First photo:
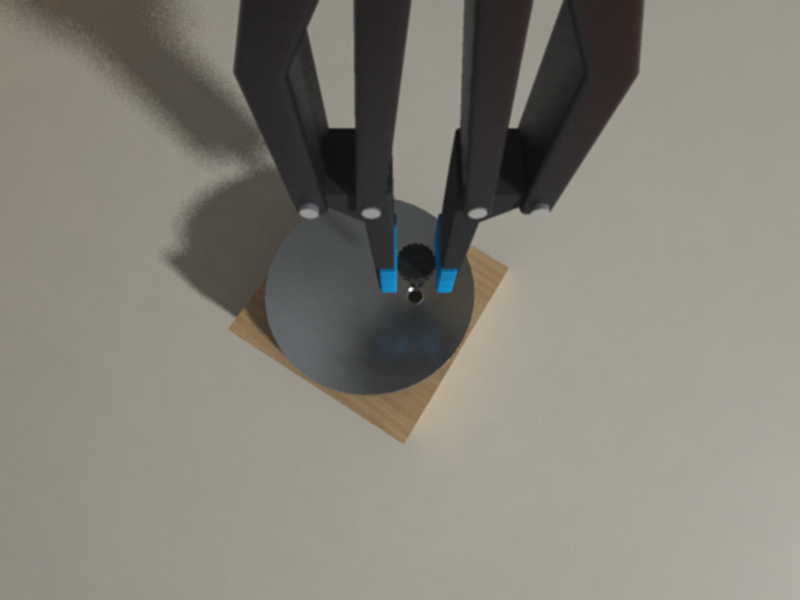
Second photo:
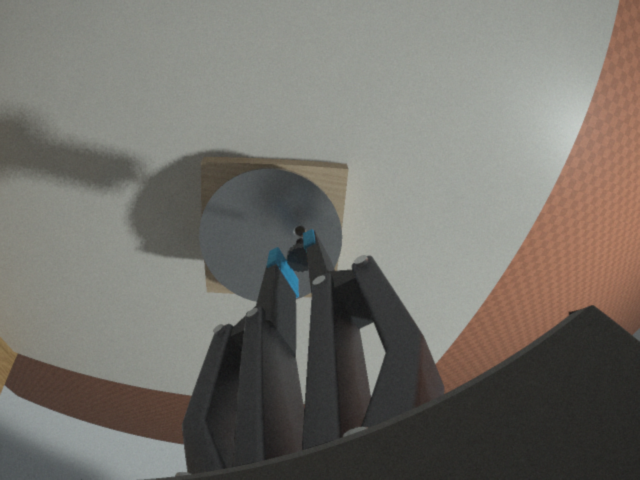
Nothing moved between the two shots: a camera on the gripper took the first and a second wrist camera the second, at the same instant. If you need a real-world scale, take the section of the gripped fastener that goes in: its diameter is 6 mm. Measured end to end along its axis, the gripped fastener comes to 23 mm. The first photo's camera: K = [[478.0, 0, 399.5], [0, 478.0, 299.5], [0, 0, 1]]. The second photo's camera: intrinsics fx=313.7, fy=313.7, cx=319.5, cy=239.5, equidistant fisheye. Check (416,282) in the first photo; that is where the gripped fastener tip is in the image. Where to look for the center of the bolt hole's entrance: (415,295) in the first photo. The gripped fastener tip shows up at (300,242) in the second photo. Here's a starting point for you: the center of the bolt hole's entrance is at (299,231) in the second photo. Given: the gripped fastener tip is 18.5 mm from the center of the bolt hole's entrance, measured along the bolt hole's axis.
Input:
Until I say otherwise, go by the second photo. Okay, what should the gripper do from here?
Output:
Tilt the gripped fastener's rear end 2 deg right, pivoting on its leading end. Then push it straight in.
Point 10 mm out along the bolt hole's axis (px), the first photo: (415,288)
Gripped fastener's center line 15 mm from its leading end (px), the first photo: (416,268)
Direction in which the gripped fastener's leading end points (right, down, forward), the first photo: [0.05, 0.30, 0.95]
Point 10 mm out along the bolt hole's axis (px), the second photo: (300,236)
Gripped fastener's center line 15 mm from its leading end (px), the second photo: (300,253)
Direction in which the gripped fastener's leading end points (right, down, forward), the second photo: [-0.04, -0.38, 0.92]
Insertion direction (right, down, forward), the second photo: [-0.08, -0.36, 0.93]
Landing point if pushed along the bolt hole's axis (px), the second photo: (300,231)
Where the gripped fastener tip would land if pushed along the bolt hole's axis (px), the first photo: (415,296)
